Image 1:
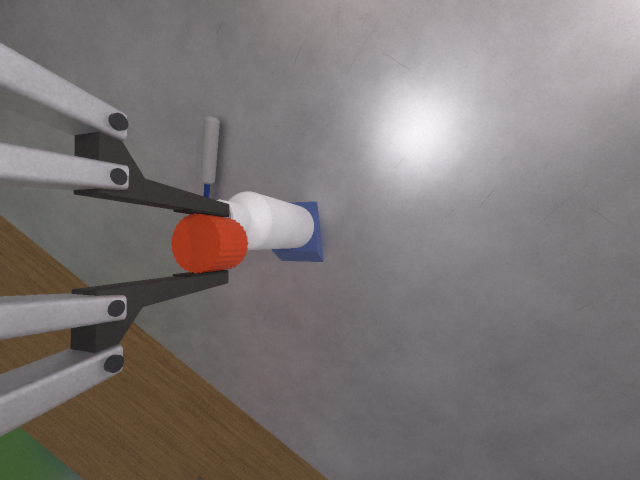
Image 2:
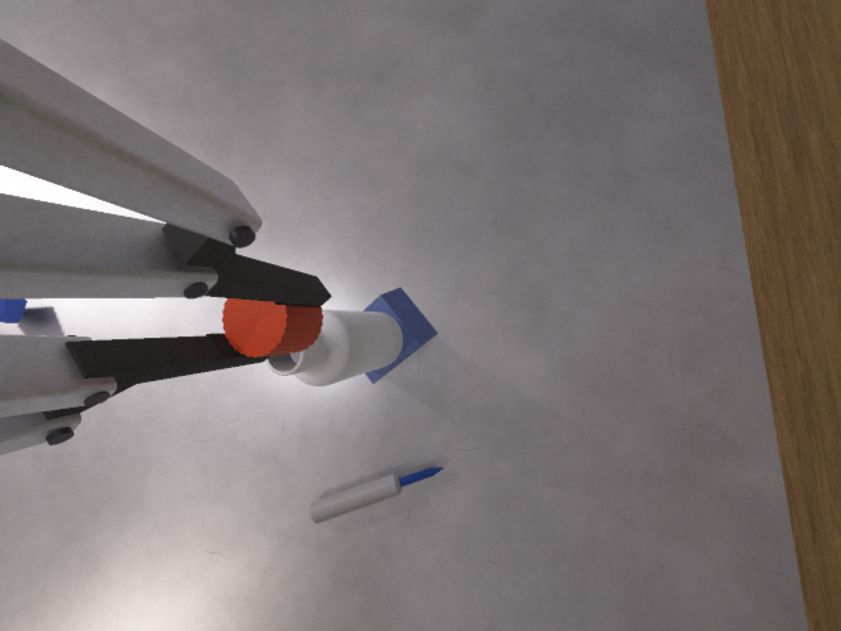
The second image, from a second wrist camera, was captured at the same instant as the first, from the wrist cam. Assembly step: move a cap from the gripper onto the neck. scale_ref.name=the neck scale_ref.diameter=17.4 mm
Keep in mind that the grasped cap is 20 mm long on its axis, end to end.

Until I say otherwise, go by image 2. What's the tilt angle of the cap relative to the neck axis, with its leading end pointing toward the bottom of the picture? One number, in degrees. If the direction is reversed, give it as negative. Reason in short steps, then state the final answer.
Leading end at x=293, y=318
10 mm back along its center line: x=274, y=318
If it were straight, that would be at x=275, y=318
The difference has a component of 0.4 px toward the top of the picture
At about 2.99 px/mm, that's 0.4 / 2.99 = 0.1 mm
Its rear end leans asin(0.1 / 10) = 1° that way, so its leading end points toward the bottom of the picture
=> 1

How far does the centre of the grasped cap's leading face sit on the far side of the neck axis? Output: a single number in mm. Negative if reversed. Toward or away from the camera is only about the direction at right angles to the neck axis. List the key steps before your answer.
Image 2: leading end at x=293, y=318, neck at x=283, y=352
Image 1: leading end at x=225, y=243, neck at x=218, y=217
Let g be the gap along the axis, d the offset away from image 2's camera, and s the offset downward in image 2
s ≈ -12.0 mm
In image 2 it looks -4.8 mm out along the axis: 0.59 g + 0.8 d + 0.05 s = -4.8
In image 1 it looks -4.2 mm out along the axis: 0.62 g - 0.38 d + 0.68 s = -4.2
Solving: g = 2.2 mm, d = -6.9 mm
=> -6.9

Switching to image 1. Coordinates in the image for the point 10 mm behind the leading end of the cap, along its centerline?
x=211, y=243

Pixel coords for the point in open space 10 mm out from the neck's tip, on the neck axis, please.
x=204, y=215

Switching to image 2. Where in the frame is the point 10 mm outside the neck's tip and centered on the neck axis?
x=264, y=355

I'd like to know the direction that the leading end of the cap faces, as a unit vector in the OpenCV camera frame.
[0.29, 0.01, 0.96]

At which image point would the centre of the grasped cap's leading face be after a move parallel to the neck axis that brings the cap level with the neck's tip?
x=297, y=318

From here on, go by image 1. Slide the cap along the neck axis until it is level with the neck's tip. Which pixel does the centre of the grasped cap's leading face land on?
x=228, y=243
